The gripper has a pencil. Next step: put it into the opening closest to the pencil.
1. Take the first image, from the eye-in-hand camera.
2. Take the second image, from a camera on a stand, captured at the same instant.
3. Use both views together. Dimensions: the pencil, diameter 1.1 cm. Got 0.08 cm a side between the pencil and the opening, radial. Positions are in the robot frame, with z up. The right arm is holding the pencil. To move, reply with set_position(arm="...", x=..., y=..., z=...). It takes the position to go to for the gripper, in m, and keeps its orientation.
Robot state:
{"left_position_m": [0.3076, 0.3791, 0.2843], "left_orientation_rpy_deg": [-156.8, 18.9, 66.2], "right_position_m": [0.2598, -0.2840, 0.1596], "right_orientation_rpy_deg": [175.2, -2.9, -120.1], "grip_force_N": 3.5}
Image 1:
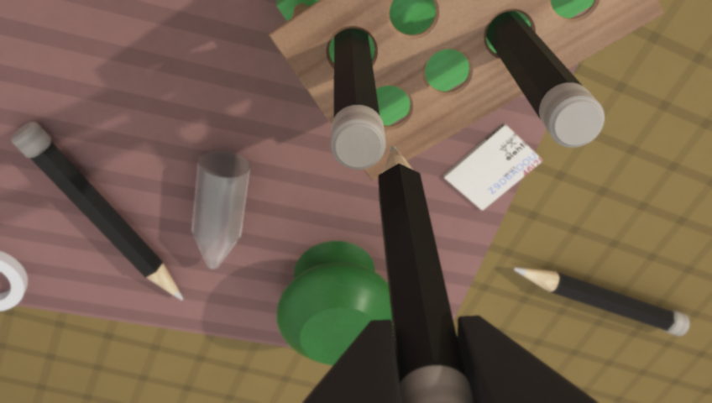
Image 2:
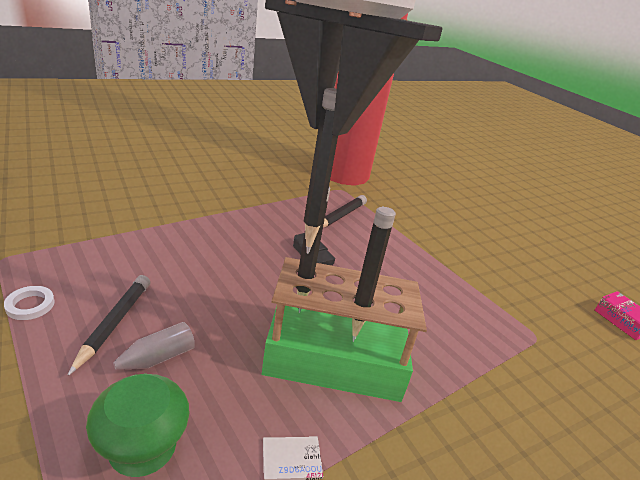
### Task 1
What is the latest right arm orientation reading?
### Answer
[175.2, -2.9, -120.1]

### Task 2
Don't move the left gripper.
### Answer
set_position(arm="left", x=0.3076, y=0.3791, z=0.2843)
